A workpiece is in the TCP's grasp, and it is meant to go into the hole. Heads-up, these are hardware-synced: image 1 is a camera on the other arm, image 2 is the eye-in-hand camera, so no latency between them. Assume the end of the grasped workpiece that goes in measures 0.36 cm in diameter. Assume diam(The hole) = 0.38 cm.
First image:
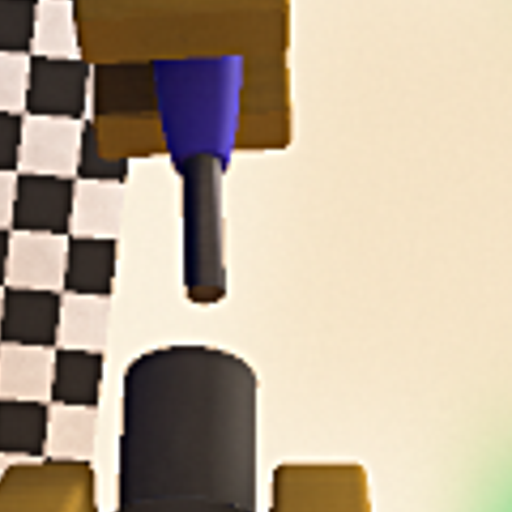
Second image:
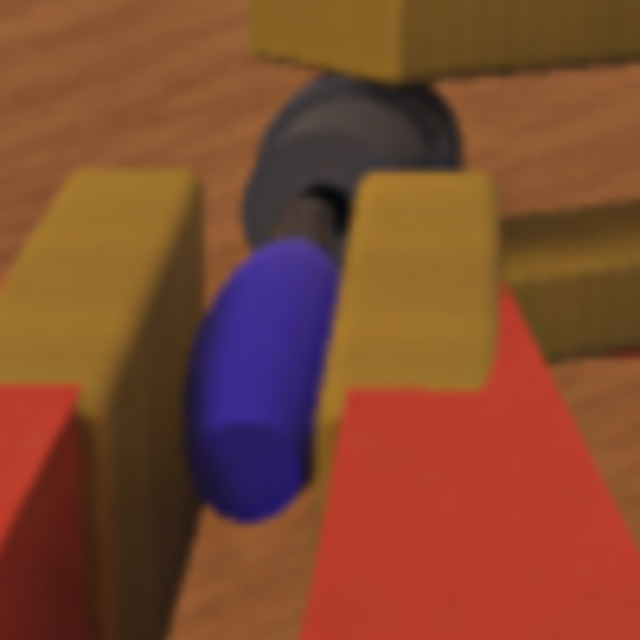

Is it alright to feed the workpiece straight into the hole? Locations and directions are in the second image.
No. Tilt the workpiece's back end 5 degrees left and 3 degrees toward the top of the picture, pivoting on its tip. Move the workpiece 1.0 mm toward the bottom of the picture. Then push it straight in.
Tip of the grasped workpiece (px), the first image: (205, 294)
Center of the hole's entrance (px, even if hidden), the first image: (190, 380)
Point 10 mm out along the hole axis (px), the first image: (194, 282)
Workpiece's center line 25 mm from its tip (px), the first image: (197, 63)
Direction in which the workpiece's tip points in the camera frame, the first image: [0.06, 0.94, -0.33]
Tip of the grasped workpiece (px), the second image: (307, 224)
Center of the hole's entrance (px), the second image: (325, 214)
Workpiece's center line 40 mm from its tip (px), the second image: (256, 429)
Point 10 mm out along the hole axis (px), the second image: (302, 244)
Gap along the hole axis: 8.6 mm
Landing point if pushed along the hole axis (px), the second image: (326, 199)
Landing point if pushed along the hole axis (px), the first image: (202, 380)
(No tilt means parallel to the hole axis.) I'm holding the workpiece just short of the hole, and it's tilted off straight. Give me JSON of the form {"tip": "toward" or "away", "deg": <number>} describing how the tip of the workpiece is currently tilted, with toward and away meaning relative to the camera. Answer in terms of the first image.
{"tip": "away", "deg": 4}
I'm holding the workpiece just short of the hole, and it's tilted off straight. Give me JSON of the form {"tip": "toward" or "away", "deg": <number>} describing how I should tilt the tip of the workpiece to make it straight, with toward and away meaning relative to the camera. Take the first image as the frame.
{"tip": "toward", "deg": 4}
